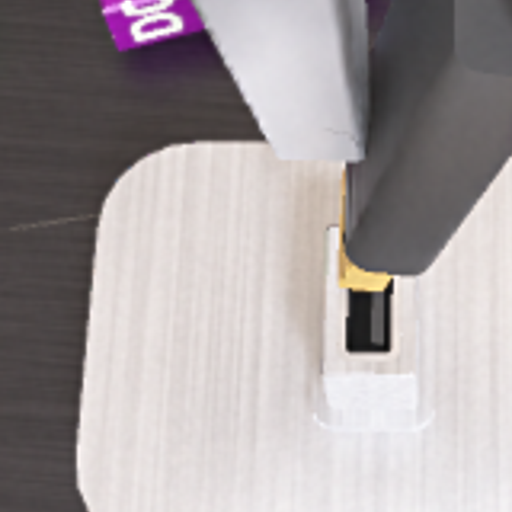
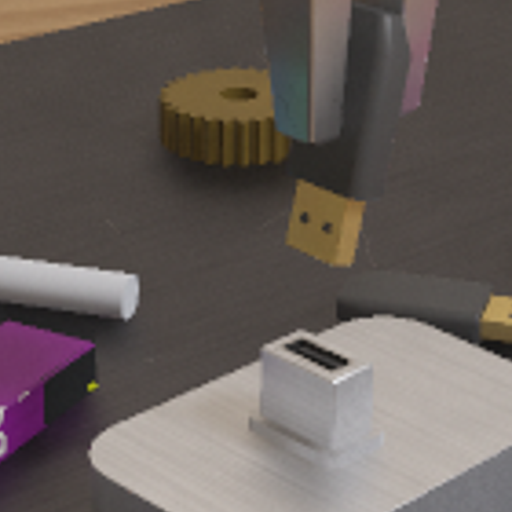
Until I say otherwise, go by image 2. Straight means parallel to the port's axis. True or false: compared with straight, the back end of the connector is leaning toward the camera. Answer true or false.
false

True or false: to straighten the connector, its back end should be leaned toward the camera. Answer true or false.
true

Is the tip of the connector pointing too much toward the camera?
Yes

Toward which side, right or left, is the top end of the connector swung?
right
